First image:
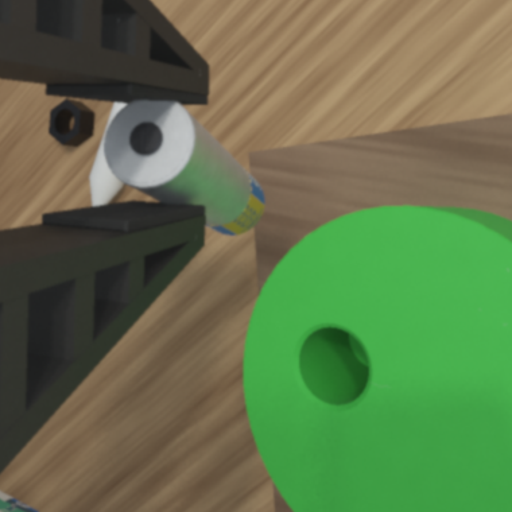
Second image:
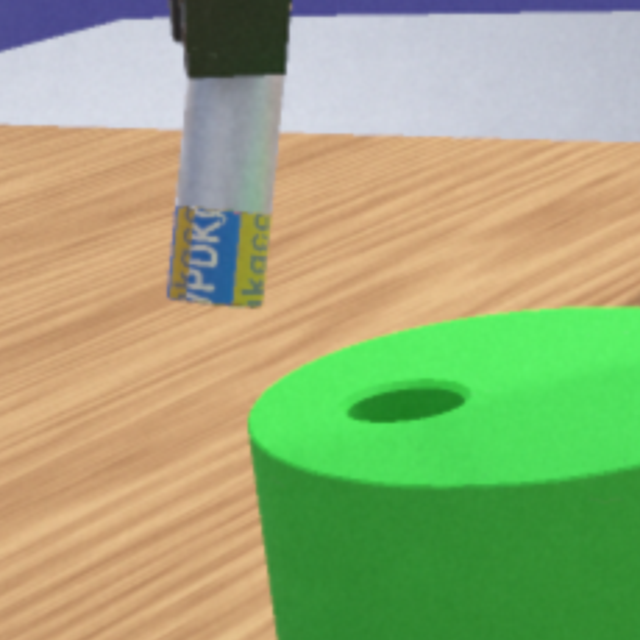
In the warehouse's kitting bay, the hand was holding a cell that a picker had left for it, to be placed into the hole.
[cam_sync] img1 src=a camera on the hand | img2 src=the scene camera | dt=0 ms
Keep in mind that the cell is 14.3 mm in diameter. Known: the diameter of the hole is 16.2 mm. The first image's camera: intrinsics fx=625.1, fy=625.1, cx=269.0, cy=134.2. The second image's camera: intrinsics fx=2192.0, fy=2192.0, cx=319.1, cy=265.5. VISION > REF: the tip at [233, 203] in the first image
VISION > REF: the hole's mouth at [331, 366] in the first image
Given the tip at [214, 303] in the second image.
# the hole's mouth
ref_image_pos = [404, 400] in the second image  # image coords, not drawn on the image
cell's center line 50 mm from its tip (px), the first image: [147, 139]
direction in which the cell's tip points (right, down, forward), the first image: [0.20, 0.29, 0.94]
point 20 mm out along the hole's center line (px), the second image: [387, 257]
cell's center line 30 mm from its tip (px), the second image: [233, 101]
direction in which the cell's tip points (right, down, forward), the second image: [-0.10, 1.00, 0.02]
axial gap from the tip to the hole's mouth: 0.87 cm
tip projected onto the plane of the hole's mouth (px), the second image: [222, 359]
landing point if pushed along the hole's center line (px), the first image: [252, 203]
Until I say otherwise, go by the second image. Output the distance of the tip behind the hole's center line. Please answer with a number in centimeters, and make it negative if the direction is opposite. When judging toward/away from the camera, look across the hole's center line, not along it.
+3.10
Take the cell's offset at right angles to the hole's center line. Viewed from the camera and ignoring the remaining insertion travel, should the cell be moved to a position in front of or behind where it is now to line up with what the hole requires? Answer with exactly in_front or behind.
in_front
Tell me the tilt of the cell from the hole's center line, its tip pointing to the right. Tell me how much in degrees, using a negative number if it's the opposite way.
-13
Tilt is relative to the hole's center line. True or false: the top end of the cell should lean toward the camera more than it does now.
True
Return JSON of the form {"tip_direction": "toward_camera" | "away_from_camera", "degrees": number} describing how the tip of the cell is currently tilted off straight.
{"tip_direction": "toward_camera", "degrees": 13}
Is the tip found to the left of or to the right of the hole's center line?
left
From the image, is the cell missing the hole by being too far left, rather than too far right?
Yes
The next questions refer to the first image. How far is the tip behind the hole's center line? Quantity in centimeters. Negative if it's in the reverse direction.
+1.00
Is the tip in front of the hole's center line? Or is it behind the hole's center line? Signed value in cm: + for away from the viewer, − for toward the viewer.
+1.00
